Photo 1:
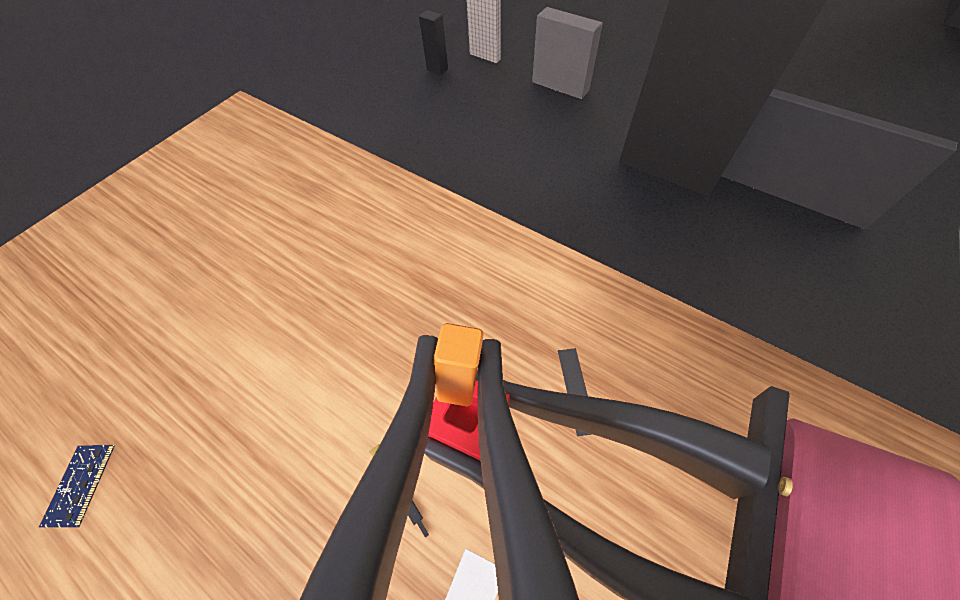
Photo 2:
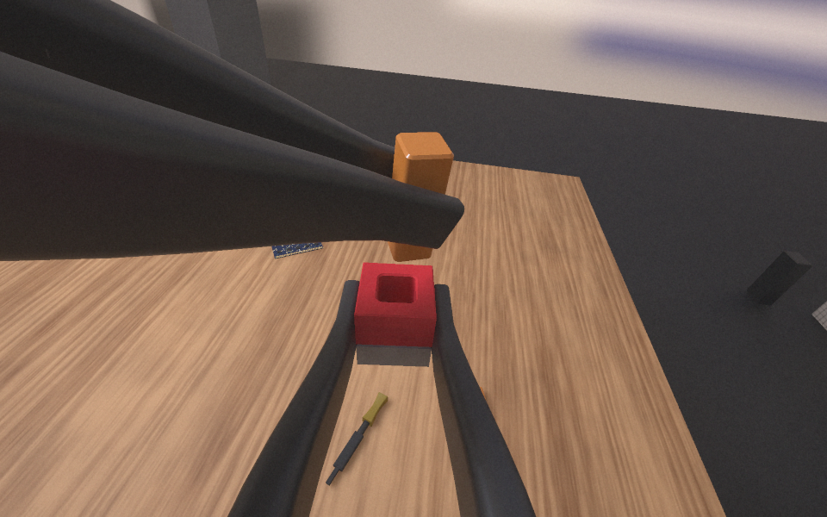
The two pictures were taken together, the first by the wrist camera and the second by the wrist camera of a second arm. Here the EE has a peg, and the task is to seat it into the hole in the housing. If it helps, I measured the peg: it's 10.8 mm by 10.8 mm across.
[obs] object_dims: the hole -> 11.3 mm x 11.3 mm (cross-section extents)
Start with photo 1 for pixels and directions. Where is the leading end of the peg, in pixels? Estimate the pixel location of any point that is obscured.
(456, 387)

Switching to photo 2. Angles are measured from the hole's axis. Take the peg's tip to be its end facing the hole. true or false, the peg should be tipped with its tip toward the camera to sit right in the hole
true

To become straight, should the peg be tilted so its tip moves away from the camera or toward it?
It should be tilted so its tip moves toward the camera.

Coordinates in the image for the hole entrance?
(396, 287)

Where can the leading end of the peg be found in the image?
(408, 247)

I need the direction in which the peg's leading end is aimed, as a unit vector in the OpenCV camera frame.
[-0.12, 0.69, 0.71]

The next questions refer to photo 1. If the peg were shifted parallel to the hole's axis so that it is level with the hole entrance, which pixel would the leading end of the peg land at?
(460, 400)

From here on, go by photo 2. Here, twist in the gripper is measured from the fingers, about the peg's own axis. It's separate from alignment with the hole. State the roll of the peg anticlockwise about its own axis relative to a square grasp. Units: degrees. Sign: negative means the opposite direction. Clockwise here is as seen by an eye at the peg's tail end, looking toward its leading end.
-7

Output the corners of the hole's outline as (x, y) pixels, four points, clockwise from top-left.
(379, 273), (415, 275), (416, 302), (376, 300)

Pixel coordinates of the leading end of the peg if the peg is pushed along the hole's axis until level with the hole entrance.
(406, 281)

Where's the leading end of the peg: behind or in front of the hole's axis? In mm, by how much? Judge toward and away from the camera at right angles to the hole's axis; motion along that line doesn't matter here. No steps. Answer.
behind, 2.9 mm

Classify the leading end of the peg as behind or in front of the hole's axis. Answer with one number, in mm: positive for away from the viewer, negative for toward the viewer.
2.9

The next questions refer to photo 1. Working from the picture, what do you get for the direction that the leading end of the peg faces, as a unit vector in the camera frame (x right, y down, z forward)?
[-0.07, 0.52, 0.85]

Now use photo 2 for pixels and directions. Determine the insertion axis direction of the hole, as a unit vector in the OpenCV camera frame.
[-0.06, 0.77, 0.63]

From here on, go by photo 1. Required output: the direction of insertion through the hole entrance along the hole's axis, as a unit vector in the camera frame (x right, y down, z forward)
[0.06, 0.51, 0.86]

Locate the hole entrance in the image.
(464, 410)

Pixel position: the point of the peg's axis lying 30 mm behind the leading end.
(459, 347)

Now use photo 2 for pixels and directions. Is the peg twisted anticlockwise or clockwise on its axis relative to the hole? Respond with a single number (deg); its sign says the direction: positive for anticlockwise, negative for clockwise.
16

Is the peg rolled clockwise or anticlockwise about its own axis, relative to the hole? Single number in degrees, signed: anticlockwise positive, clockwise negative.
16

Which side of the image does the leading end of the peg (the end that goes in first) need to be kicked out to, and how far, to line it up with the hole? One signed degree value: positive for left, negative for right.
-3°

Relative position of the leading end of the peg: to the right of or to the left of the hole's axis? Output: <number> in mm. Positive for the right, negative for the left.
2.6

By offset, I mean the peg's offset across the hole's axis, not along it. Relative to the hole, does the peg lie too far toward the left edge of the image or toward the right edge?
It lies too far toward the right edge.

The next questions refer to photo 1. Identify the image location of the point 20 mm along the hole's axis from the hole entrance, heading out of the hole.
(458, 391)

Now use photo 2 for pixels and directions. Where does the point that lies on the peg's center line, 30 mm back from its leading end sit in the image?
(423, 150)
